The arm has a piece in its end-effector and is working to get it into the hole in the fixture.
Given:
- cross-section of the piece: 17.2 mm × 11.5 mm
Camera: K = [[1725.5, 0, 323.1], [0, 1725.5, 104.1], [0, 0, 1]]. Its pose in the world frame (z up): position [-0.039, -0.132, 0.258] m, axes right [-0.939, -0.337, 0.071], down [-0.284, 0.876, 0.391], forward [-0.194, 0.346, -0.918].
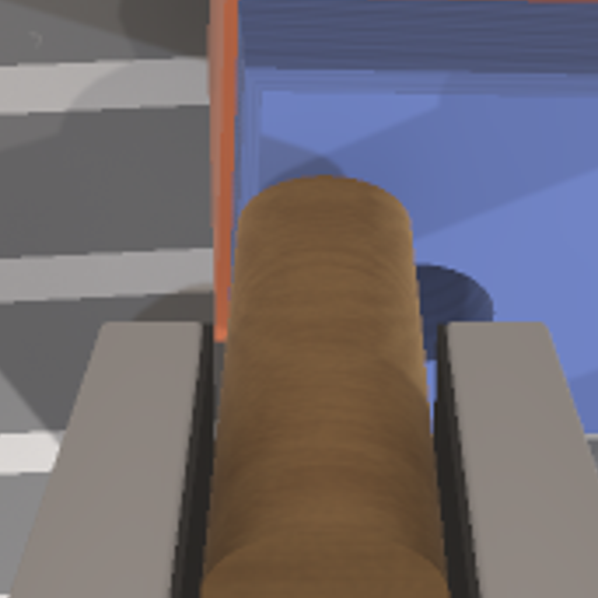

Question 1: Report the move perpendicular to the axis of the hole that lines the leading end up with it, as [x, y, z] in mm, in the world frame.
[-12.5, 7.8, 0.0]

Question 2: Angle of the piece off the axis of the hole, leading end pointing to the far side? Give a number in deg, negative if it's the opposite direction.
1

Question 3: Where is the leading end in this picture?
x=324, y=228

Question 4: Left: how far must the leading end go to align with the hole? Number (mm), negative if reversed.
-7

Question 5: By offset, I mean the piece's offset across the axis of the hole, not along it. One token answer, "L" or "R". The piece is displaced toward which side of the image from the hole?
L

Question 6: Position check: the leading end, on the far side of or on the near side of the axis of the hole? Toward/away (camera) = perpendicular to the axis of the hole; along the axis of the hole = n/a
Near side

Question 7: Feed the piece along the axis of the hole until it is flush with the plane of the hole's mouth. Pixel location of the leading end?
x=322, y=216

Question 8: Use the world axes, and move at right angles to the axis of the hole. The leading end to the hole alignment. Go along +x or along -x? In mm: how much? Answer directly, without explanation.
-x, 12 mm

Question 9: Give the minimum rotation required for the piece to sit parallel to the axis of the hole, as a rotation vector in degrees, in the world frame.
[1, -4, 0]

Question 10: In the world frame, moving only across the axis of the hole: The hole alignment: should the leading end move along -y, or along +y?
+y

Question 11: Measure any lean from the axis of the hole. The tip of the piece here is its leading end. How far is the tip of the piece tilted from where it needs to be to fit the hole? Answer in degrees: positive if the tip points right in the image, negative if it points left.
+4°

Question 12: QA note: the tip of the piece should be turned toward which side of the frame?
Left

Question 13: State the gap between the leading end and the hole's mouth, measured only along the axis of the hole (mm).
3 mm

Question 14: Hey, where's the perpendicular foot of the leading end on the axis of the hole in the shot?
x=413, y=326

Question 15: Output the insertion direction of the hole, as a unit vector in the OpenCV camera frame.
[-0.07, -0.39, 0.92]

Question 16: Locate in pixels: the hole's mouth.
x=410, y=314

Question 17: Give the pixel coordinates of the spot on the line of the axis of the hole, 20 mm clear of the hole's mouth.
x=436, y=422

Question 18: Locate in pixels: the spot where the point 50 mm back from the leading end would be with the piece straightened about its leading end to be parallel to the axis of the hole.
x=374, y=545

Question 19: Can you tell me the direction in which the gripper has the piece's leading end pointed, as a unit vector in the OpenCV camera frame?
[0.00, -0.39, 0.92]

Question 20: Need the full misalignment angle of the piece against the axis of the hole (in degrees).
4°
